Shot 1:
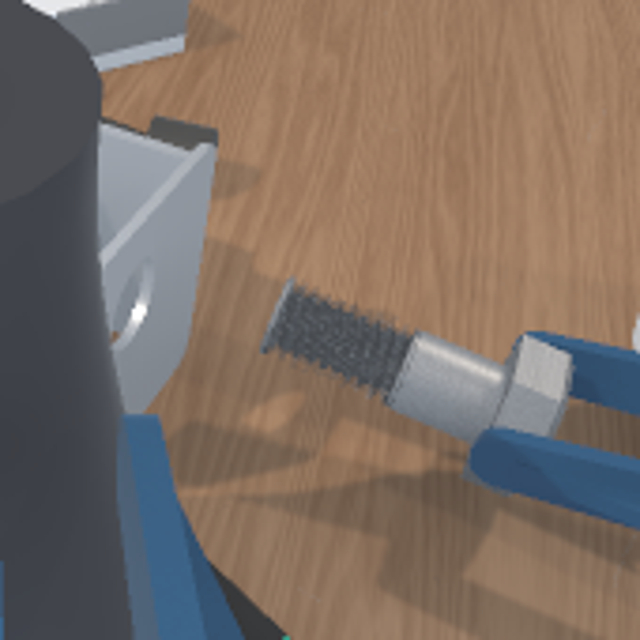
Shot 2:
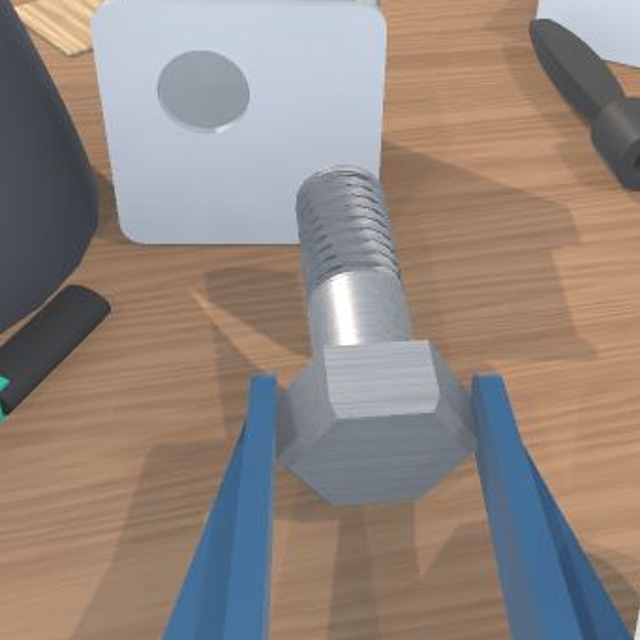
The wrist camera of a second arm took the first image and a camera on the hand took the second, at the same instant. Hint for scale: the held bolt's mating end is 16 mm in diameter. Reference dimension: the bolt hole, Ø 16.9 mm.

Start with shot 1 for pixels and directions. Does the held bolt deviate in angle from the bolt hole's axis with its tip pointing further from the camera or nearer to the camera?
nearer
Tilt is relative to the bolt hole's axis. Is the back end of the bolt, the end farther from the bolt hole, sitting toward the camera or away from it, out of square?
Away from it
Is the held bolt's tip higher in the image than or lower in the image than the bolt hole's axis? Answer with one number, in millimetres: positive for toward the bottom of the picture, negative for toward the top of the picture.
-7.0
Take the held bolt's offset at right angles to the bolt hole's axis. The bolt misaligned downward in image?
No
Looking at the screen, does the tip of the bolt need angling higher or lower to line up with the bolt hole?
Lower
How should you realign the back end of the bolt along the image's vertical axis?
Tilt it up
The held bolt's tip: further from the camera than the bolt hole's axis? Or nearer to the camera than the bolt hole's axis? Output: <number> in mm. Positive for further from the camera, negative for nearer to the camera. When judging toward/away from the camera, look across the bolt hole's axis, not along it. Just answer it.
25.8
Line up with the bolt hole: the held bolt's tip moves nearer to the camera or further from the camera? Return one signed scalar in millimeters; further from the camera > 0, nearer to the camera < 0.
-25.8
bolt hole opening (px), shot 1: [133, 304]
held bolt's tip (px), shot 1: [274, 313]
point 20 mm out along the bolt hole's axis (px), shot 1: [241, 344]
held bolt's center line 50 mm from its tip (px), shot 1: [522, 419]
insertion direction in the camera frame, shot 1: [-0.87, -0.33, 0.37]
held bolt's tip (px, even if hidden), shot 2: [339, 197]
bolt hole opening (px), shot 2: [203, 93]
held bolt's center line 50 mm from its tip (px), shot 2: [376, 432]
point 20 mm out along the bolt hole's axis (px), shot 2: [193, 150]
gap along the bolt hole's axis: 18.4 mm
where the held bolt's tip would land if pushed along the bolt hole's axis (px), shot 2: [337, 143]
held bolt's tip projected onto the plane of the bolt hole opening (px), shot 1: [183, 281]
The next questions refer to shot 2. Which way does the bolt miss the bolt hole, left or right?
right
